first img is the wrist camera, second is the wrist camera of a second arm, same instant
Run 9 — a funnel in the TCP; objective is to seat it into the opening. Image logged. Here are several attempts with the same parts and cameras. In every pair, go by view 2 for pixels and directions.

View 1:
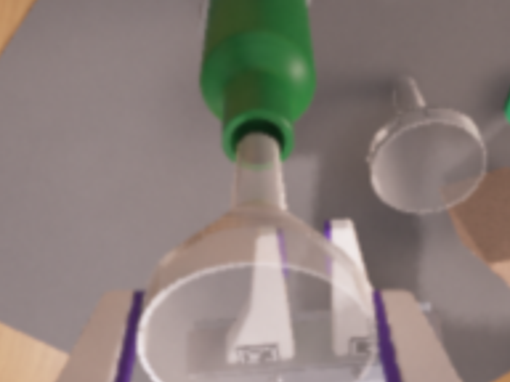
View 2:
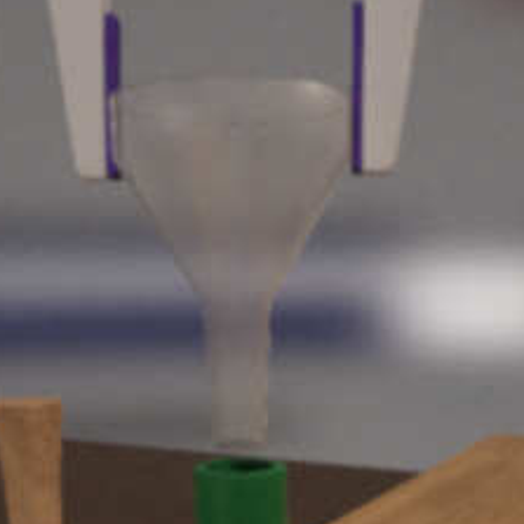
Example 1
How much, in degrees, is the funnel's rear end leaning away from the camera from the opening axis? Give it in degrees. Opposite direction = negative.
0
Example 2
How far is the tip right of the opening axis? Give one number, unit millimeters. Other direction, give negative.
0.0
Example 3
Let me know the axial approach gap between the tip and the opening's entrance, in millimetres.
4.0

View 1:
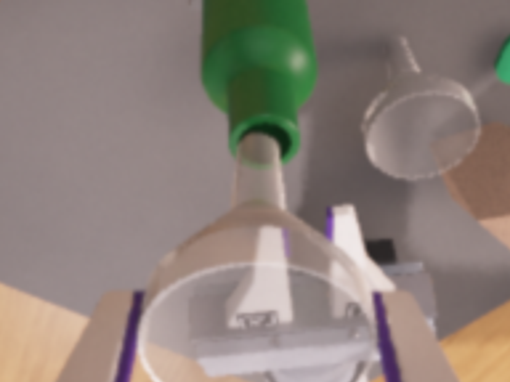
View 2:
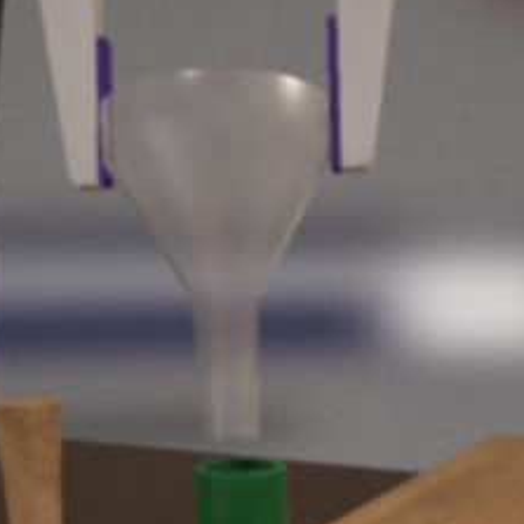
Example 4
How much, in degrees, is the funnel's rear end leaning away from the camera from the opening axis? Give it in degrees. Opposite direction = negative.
+7
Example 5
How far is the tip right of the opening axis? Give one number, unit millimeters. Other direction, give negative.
-1.6
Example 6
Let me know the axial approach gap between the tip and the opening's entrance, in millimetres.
5.0

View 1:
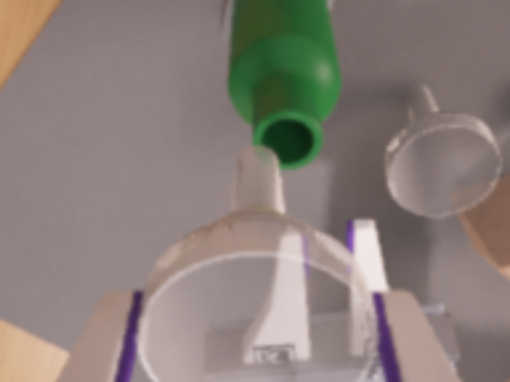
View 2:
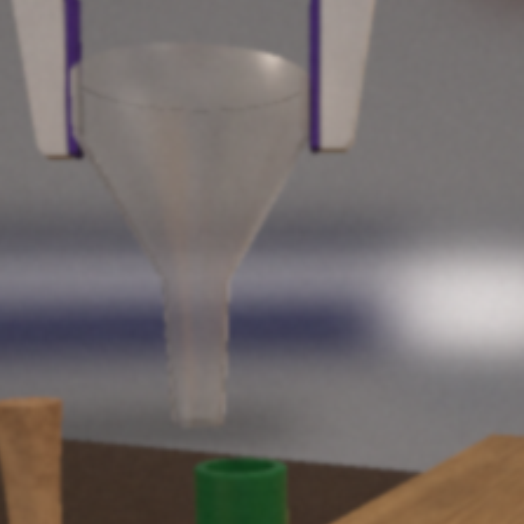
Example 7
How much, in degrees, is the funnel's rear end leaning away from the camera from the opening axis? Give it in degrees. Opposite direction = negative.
+3
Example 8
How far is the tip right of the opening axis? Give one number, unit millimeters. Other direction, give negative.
-8.1
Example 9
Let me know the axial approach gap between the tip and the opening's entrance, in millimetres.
8.5

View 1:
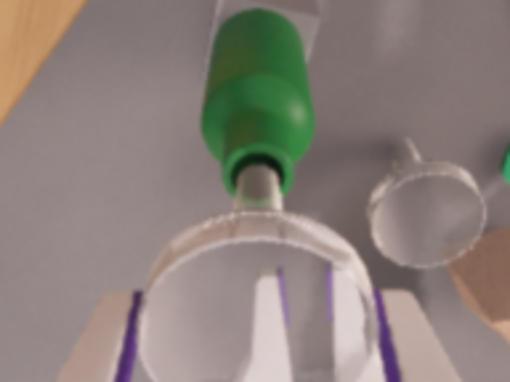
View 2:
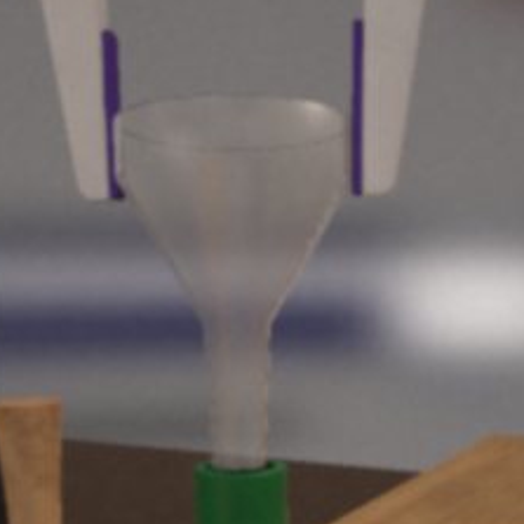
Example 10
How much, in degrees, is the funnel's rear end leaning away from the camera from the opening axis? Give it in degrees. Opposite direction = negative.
+3
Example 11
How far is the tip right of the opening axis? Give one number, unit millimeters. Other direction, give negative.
-0.3
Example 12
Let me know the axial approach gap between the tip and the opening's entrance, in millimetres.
0.4

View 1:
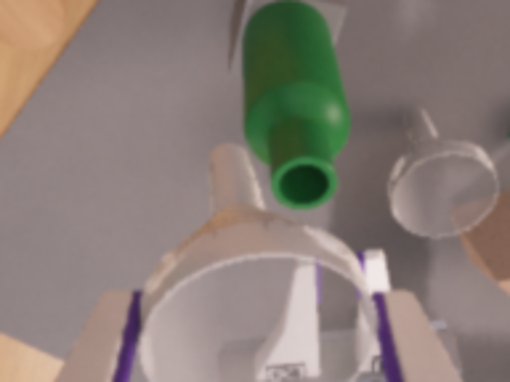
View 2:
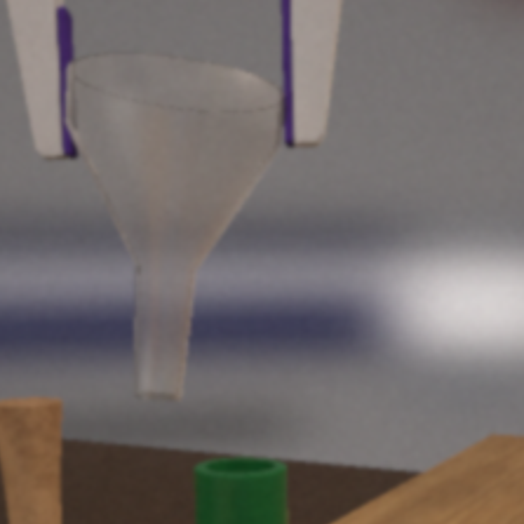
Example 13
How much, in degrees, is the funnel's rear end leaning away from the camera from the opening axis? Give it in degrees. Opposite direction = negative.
+1
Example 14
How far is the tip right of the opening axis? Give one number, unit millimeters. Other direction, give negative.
-16.9
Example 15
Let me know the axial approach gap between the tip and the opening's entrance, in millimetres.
11.7
